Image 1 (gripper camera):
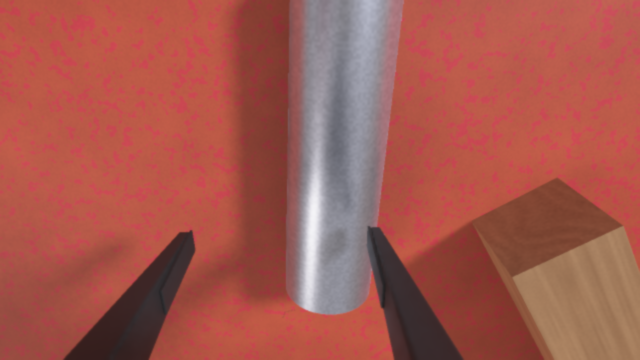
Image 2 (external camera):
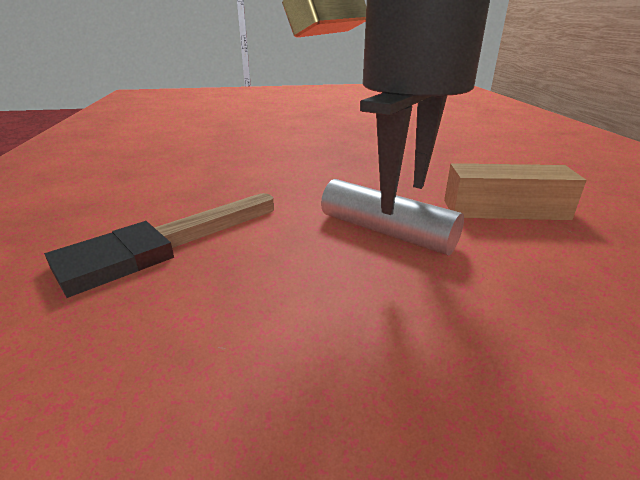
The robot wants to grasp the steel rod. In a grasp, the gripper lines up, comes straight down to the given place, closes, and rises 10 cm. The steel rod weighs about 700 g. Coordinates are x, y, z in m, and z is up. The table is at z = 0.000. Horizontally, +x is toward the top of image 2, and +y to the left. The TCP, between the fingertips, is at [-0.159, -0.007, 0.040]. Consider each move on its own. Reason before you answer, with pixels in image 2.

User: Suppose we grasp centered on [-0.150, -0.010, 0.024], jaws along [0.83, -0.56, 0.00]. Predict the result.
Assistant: Open fingertips: [389, 227] and [416, 202]
Their height above the table: 0.024 m
Way in: clear.
The fingers overlap it by 0.008 m from their tips.
They meet a corner or a slope.
That's too steep for friction to hold.
Answer: It slips out of the fingers as they lift.

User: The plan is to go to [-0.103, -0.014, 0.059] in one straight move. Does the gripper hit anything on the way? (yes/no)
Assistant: Path of the gripper's tip: [403, 199] to [402, 149]
Height above the table: 0.040 m to 0.059 m
Nothing is in the way.
Answer: no

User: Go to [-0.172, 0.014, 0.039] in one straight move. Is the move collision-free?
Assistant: Path of the gripper's tip: [403, 199] to [376, 208]
Height above the table: 0.040 m to 0.039 m
Nothing is in the way.
Answer: Yes.

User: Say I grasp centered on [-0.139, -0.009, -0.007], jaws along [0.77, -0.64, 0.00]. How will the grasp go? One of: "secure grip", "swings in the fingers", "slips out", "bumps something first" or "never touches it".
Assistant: Open fingertips: [379, 254] and [411, 230]
Their height above the table: -0.007 m
Way in: a finger hits the table at [409, 222].
Answer: bumps something first
